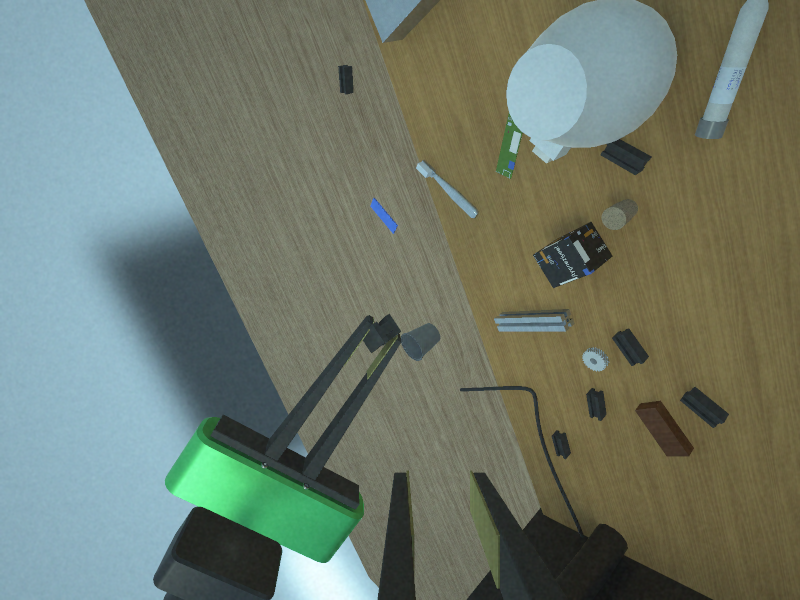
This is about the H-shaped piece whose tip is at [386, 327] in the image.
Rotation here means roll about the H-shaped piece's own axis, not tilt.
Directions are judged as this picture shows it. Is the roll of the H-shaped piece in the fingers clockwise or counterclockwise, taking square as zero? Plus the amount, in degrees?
29° clockwise
